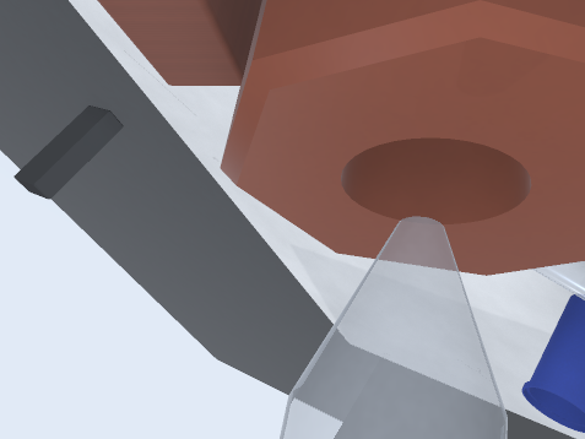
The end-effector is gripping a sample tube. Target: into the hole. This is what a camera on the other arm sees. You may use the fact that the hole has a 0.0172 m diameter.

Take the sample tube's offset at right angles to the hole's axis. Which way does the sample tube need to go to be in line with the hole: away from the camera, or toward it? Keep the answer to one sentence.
It needs to go away from the camera.
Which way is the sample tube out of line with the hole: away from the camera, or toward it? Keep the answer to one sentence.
It is out of line toward the camera.
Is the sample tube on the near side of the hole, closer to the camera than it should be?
Yes
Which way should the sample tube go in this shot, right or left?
It should go right.
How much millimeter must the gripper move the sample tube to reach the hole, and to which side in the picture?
1.1 mm to the right
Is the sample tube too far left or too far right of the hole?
left
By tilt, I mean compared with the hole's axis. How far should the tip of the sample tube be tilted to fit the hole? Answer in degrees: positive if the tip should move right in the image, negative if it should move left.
-3°
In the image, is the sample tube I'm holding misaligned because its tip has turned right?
Yes
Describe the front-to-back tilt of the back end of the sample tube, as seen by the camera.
Leaning toward the camera
